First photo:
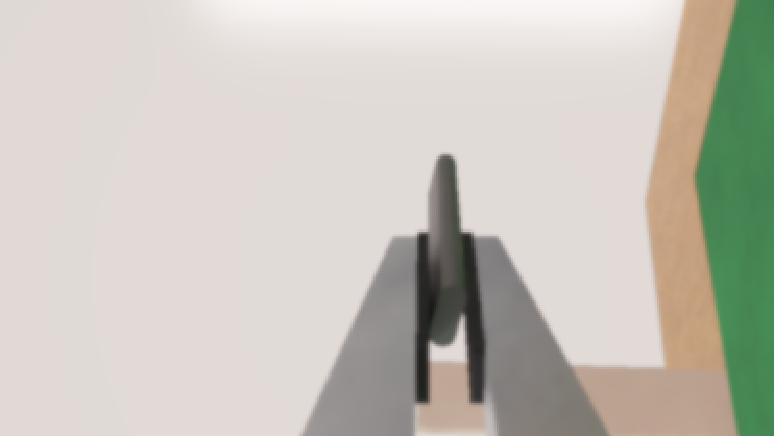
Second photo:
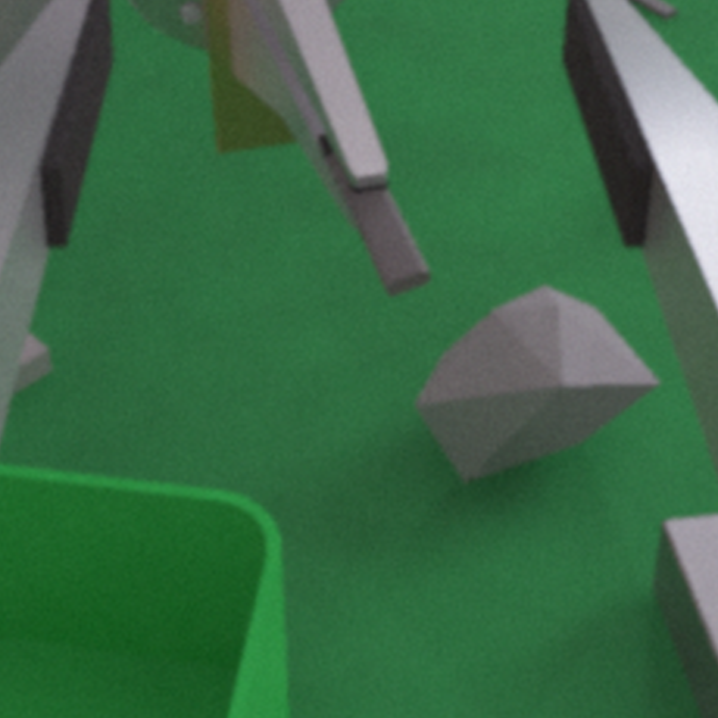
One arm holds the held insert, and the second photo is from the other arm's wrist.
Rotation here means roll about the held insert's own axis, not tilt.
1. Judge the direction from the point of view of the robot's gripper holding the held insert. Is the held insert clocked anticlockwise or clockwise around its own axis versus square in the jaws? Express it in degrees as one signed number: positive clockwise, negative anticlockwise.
13
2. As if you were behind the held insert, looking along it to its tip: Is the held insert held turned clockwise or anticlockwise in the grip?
Clockwise
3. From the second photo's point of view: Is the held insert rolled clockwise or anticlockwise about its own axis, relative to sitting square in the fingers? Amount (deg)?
Anticlockwise, 13°
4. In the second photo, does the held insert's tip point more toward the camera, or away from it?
Toward
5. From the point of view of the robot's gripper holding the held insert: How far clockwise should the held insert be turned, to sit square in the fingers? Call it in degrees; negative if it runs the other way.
-13
